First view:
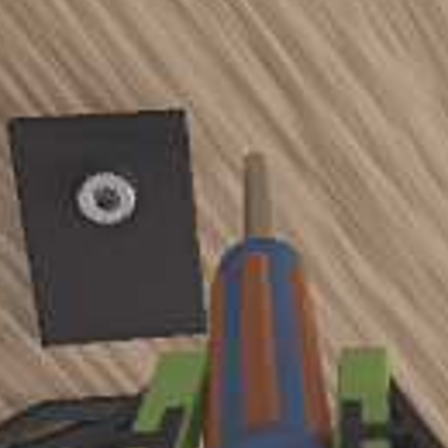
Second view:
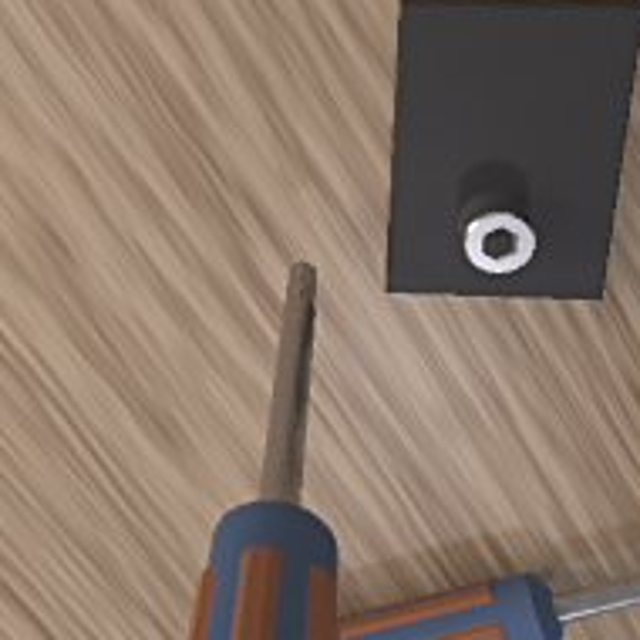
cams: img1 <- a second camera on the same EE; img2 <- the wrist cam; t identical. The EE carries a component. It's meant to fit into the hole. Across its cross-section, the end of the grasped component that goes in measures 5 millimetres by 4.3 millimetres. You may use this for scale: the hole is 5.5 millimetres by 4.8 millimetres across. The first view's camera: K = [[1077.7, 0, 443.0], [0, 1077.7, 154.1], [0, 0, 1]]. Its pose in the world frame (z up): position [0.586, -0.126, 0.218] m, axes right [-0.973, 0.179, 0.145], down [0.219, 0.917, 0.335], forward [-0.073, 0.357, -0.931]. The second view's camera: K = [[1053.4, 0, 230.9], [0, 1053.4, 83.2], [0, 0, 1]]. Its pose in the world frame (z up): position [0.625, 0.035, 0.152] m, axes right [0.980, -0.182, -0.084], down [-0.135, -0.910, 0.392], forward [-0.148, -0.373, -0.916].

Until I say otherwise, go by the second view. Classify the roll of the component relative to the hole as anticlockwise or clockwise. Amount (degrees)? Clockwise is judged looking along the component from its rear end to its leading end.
Can't tell exactly from this view: probably between 17° clockwise and 11° anticlockwise. I'd look again from closer, or from another side.

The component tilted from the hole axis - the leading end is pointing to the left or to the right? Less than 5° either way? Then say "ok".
ok

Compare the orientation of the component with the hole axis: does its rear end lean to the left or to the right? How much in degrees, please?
2° left

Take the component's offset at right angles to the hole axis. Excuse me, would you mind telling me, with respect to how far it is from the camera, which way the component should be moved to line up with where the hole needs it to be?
Nearer the camera

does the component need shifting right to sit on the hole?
yes

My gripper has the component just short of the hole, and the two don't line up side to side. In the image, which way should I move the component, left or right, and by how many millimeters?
Right, 30 mm
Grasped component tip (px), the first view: (254, 161)
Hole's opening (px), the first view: (105, 199)
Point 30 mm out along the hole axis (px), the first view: (80, 264)
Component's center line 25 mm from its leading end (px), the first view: (257, 208)
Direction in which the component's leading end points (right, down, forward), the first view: [-0.18, -0.33, 0.93]
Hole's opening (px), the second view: (500, 244)
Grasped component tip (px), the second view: (303, 272)
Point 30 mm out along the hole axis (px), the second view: (536, 371)
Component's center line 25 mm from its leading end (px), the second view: (292, 377)
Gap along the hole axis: 0 mm
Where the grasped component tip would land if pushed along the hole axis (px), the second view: (303, 272)
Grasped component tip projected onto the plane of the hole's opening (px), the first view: (254, 161)
